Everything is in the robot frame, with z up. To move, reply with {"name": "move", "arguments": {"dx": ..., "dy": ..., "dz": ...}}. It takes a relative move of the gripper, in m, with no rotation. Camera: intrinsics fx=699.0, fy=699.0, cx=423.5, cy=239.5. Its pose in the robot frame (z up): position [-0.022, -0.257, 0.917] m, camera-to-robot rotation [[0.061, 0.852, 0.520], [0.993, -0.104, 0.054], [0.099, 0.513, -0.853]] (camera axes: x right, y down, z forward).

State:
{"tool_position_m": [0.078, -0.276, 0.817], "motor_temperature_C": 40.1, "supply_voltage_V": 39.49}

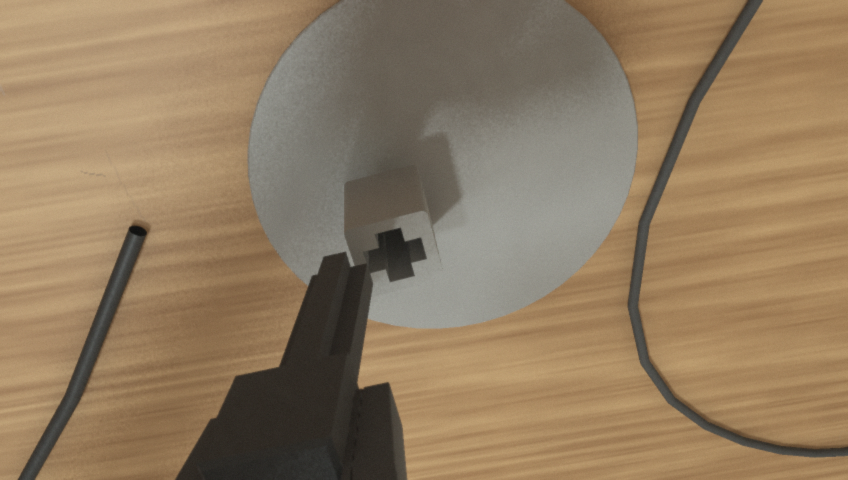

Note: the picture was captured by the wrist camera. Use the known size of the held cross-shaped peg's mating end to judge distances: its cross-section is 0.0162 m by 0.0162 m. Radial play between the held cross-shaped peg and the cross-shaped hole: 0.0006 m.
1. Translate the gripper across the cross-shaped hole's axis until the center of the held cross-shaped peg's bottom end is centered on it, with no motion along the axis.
{"name": "move", "arguments": {"dx": -0.002, "dy": 0.016, "dz": 0.000}}
